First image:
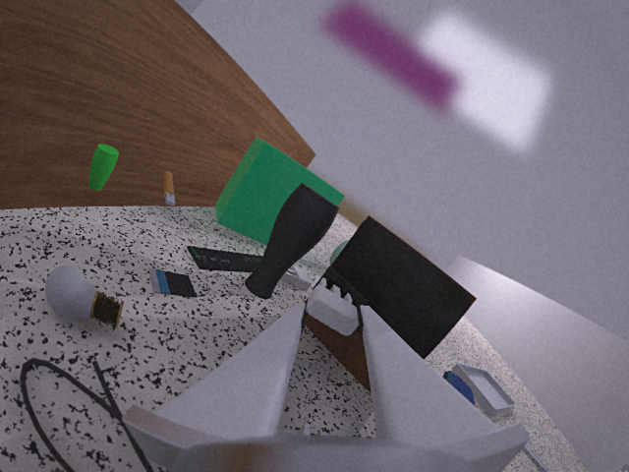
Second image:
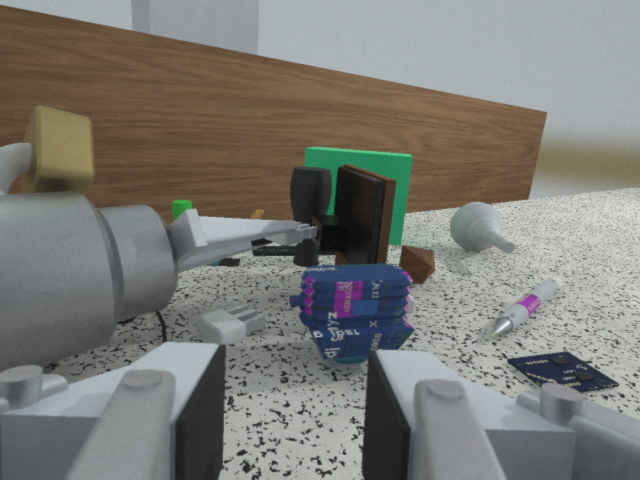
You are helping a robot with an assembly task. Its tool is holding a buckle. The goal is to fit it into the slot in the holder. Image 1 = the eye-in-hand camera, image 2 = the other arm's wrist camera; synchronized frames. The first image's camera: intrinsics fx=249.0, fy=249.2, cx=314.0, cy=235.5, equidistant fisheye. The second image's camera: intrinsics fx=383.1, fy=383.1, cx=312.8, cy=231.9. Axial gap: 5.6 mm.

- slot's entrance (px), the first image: (338, 295)
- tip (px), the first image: (333, 291)
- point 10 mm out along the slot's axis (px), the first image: (330, 296)
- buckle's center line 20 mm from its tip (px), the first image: (333, 306)
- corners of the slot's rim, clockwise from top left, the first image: (330, 277), (356, 302), (347, 313), (321, 288)
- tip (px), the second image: (308, 229)
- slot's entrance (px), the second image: (315, 232)
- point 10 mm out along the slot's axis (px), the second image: (302, 231)
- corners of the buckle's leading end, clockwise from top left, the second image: (299, 221), (317, 226), (316, 236), (299, 231)
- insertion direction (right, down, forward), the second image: [0.98, 0.02, 0.20]
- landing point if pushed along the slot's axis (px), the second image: (315, 229)
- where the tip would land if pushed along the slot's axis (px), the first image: (337, 291)

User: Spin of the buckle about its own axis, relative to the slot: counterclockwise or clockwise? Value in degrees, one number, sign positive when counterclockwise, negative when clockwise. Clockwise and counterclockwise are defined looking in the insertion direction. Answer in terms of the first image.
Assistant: 1.1

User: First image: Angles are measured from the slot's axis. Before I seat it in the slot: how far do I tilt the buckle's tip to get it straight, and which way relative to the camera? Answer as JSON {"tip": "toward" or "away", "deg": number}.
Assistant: {"tip": "toward", "deg": 25.5}

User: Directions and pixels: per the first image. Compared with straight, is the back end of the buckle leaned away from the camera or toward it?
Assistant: Toward the camera

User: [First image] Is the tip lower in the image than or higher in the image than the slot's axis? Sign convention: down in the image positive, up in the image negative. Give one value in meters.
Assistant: -0.0027

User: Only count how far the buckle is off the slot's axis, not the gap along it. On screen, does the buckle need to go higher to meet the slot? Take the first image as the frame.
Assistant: No

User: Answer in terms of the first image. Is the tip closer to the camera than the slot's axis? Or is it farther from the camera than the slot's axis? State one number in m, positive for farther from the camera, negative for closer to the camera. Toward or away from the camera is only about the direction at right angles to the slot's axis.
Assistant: 0.0004

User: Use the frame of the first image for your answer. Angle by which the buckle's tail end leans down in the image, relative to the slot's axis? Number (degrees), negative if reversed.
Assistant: 23.0

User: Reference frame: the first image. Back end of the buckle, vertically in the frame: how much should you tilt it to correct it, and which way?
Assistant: 23.0°, up

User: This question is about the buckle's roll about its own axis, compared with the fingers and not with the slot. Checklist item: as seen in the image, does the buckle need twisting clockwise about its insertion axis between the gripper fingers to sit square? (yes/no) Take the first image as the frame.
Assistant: No

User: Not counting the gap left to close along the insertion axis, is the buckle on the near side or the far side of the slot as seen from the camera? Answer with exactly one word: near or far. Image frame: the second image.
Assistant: far

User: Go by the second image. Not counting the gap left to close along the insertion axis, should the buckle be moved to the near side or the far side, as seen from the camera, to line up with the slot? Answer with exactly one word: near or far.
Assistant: near

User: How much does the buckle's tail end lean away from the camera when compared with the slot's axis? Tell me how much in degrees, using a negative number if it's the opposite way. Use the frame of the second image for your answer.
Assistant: -32.8
